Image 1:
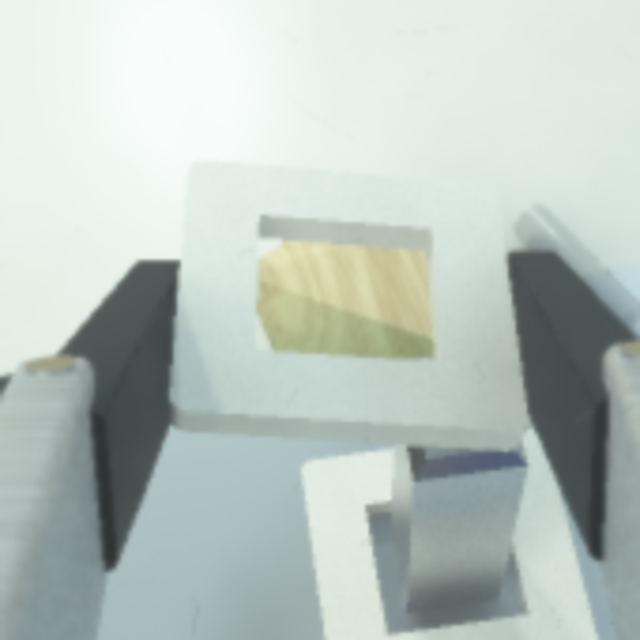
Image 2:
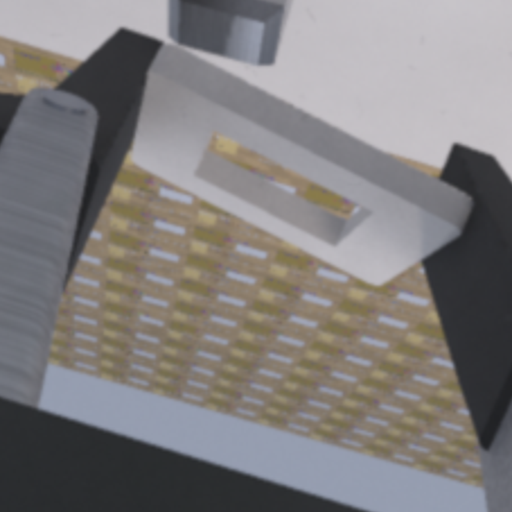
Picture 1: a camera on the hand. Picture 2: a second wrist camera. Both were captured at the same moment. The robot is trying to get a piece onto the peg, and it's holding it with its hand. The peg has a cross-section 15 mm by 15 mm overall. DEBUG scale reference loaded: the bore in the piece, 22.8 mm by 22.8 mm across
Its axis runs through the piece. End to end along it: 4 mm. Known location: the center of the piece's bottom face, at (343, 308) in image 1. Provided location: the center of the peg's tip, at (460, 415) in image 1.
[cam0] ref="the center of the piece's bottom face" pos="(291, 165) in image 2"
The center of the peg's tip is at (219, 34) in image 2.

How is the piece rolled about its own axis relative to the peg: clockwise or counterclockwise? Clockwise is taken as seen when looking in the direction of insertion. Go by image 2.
Clockwise
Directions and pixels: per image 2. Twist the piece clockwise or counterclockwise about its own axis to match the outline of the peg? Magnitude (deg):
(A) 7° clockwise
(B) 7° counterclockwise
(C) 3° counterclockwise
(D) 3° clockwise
B
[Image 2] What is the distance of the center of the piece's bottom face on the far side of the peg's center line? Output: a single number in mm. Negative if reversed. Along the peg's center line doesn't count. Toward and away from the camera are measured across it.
+12.0
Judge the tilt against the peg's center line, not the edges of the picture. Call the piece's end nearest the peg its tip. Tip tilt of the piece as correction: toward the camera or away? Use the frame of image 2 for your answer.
As correction, the tip should be tilted 7° away from the camera.
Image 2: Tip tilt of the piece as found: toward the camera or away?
As found, the tip is tilted 7° toward the camera.
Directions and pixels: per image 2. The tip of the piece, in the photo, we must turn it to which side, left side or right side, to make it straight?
left
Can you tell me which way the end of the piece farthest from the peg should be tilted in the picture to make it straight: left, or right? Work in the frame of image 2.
Right
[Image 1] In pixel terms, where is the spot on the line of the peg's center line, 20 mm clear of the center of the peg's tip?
(470, 332)
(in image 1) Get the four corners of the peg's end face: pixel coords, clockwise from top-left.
(411, 385), (493, 373), (511, 446), (426, 459)
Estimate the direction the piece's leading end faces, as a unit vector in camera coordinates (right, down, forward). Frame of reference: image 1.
[-0.13, 0.63, 0.77]
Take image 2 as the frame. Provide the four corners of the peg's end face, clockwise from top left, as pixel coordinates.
(179, 0), (264, 23), (257, 66), (178, 44)
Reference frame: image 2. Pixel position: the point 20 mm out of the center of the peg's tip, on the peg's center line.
(176, 170)
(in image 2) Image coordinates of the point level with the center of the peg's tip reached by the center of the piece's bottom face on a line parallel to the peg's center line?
(307, 106)
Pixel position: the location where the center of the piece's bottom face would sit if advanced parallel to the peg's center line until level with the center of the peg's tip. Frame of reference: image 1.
(345, 347)
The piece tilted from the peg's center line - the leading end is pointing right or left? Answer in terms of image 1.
Left
